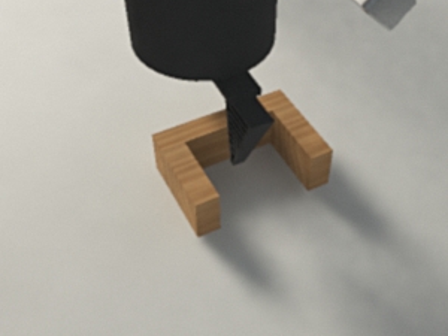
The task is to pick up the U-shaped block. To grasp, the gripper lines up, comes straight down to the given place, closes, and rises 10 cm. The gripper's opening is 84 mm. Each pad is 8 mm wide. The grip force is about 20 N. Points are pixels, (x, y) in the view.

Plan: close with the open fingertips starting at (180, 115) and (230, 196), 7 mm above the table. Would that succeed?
Yes
